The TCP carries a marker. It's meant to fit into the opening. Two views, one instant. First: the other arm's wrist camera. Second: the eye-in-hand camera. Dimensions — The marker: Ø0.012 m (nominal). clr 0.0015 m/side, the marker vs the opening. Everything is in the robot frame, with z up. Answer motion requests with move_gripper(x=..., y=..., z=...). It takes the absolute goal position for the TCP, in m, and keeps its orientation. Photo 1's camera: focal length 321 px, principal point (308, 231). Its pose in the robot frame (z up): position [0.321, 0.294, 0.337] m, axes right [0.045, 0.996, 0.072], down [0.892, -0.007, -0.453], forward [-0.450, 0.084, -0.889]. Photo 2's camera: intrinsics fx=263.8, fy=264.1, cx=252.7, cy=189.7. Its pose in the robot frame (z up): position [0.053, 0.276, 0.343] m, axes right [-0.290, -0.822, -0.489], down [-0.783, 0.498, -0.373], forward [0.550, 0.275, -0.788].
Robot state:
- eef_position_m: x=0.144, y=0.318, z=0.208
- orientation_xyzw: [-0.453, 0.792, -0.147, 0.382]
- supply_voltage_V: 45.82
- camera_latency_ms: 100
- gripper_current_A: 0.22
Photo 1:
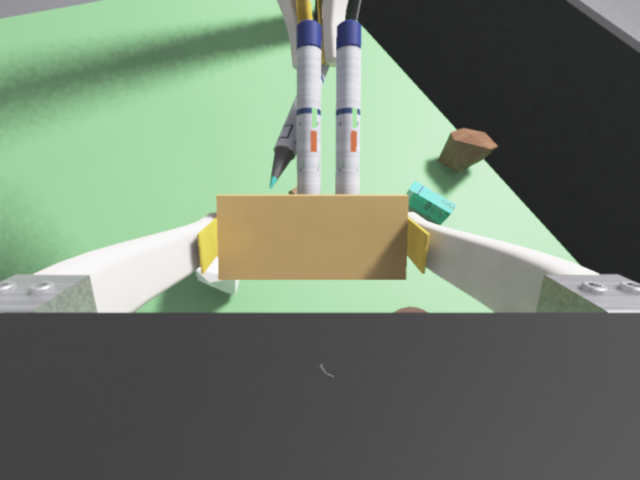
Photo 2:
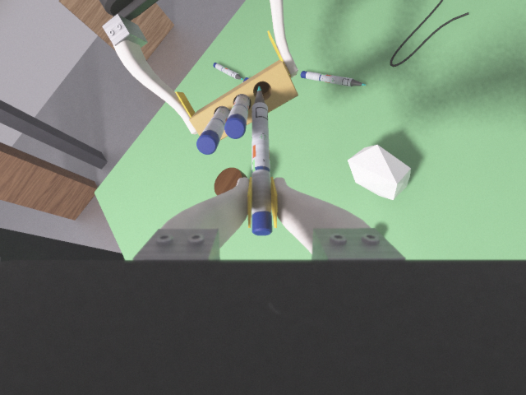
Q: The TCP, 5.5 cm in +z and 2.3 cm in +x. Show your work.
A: Now at x=0.144, y=0.318, z=0.208
Move by x=0.023, y=0.000, z=0.055
x: 0.144 + 0.023 = 0.167
y: 0.318 + 0.000 = 0.318
z: 0.208 + 0.055 = 0.263
=> move_gripper(x=0.167, y=0.318, z=0.263)
